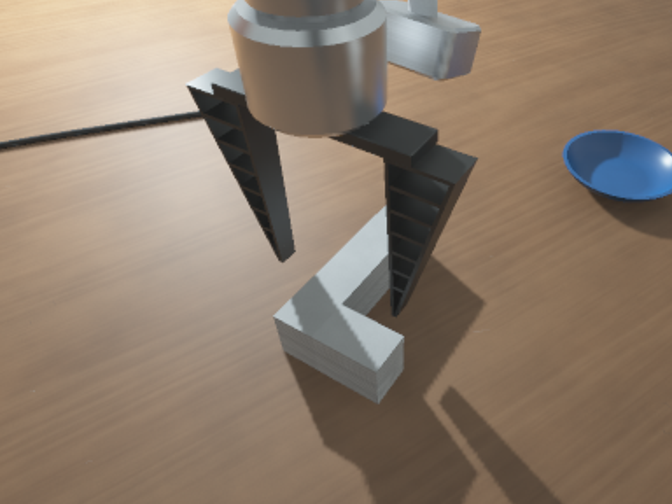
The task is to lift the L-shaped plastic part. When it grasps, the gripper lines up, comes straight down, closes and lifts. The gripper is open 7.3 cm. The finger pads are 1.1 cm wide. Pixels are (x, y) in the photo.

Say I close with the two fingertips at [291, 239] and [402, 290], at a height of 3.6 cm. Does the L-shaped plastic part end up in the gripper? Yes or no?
No
